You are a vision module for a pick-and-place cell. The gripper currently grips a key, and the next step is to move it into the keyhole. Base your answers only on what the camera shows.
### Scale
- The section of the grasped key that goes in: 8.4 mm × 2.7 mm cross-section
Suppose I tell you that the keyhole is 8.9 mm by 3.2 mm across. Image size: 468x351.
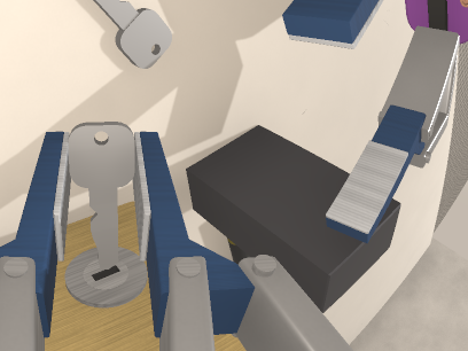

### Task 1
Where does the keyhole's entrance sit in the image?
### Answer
(105, 273)

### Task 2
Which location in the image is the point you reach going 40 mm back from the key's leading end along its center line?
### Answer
(101, 145)

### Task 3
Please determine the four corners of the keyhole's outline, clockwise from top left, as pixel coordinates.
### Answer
(91, 275), (115, 265), (120, 271), (95, 281)

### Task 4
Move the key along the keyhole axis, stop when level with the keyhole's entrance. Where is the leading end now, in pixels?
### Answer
(105, 272)

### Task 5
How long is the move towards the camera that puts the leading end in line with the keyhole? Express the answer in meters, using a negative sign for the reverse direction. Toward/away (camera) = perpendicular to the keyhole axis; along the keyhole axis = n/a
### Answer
+0.0002

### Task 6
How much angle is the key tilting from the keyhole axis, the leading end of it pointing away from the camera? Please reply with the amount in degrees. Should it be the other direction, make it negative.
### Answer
-10.5

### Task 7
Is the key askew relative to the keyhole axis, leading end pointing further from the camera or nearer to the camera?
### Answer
Nearer

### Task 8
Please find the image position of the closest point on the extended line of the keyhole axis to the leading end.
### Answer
(105, 267)

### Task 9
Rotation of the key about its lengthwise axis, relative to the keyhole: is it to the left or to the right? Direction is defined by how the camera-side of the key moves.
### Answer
Left

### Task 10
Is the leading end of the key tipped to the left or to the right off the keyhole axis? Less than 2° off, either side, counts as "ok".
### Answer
Left

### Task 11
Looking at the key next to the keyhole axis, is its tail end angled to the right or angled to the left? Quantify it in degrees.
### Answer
Right, 3.5°

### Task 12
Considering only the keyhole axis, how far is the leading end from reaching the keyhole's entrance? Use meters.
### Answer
0.0026 m

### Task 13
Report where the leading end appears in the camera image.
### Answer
(104, 267)
